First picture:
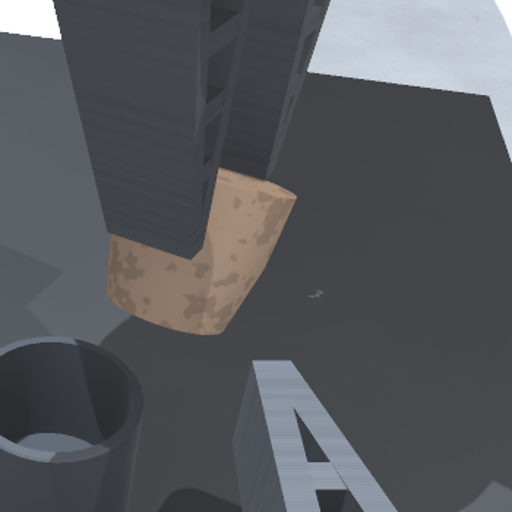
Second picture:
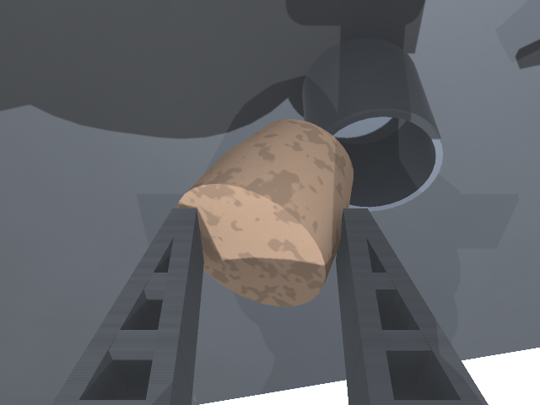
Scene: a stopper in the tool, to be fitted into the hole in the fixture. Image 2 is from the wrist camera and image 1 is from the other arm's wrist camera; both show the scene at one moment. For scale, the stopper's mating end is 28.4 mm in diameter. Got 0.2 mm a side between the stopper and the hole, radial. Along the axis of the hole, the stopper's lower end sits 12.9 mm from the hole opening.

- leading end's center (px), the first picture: (165, 309)
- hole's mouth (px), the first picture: (54, 393)
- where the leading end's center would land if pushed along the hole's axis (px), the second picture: (300, 127)

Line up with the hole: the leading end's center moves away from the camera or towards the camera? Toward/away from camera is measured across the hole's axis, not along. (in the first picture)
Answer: towards

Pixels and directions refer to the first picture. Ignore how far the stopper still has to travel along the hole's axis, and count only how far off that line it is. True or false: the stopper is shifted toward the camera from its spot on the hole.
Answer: False
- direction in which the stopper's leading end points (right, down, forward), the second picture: [0.42, -0.63, 0.65]
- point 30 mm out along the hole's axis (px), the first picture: (62, 260)
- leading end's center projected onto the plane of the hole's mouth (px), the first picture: (156, 361)
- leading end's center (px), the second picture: (302, 164)

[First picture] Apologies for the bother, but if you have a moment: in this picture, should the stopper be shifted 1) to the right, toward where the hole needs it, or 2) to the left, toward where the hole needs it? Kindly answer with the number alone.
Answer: 2
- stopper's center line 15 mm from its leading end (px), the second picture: (273, 210)
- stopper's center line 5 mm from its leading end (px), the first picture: (173, 283)
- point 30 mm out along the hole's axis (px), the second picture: (395, 261)

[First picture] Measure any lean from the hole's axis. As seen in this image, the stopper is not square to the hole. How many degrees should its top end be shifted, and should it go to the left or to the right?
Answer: 11 degrees, to the left

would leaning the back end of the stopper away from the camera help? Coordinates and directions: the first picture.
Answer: no

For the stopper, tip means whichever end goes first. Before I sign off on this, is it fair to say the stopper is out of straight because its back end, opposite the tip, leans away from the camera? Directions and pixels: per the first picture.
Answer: Yes
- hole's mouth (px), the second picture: (375, 165)

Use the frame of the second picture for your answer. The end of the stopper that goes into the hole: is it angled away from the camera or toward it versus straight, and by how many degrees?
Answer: Away from the camera, 6°

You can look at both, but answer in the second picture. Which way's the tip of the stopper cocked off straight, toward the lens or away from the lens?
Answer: Away
